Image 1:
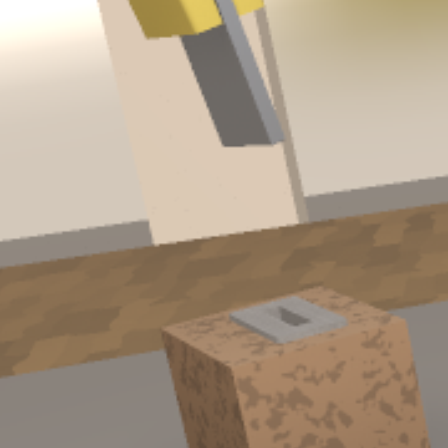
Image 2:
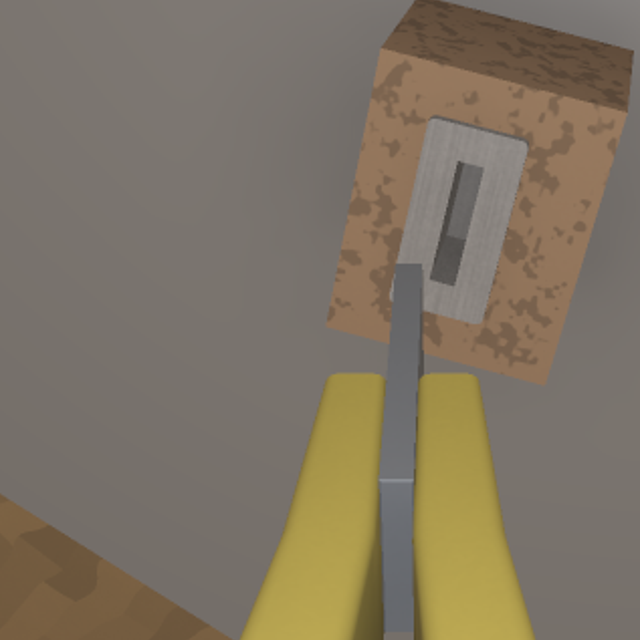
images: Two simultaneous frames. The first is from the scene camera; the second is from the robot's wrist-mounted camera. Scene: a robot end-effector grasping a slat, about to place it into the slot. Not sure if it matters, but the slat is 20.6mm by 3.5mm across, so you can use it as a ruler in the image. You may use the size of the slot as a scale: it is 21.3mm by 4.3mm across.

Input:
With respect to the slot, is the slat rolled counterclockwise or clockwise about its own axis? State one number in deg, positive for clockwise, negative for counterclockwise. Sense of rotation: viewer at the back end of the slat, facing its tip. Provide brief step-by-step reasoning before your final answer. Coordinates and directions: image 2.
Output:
Across its tip, its midline runs from x=397, y=331 to x=423, y=331
Matched to the slot, that would run from x=397, y=328 to x=423, y=333
So it's rolled about 12° counterclockwise
=> -12
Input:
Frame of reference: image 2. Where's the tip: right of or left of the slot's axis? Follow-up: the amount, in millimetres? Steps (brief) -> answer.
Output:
Tip at x=410, y=331, slot at x=456, y=225
Gap along the axis ≈ 37.9 mm
Pushed straight in, it lands at x=453, y=219
Its miss has a component of 4.9 px left
Scale that way ≈ 6.32 px/mm
Offset = 4.9 / 6.32 = 0.8 mm
=> 0.8 mm left
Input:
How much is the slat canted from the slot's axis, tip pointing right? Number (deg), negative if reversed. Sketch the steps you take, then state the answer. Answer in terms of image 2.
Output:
Tip at x=410, y=331
30 mm back along its center line: x=403, y=468
If it were straight, that would be at x=362, y=455
The difference has a component of 42.8 px right
At about 8.89 px/mm, that's 42.8 / 8.89 = 4.8 mm
Its back end leans asin(4.8 / 30) = 9° that way, so its tip points left
=> -9
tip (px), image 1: x=253, y=143
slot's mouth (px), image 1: x=286, y=316
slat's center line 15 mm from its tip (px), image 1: x=227, y=75
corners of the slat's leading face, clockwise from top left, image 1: x=223, y=147, x=236, y=140, x=285, y=139, x=272, y=146
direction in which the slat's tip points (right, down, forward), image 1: [0.28, 0.89, 0.37]
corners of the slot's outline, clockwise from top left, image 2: x=457, y=160, x=484, y=167, x=454, y=286, x=429, y=279
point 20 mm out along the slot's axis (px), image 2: x=435, y=279
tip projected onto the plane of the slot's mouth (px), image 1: x=290, y=315
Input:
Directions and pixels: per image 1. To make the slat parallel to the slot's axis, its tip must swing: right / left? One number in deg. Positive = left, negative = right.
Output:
9
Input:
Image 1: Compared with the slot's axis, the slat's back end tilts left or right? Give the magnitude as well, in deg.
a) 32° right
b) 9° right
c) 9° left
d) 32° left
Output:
c
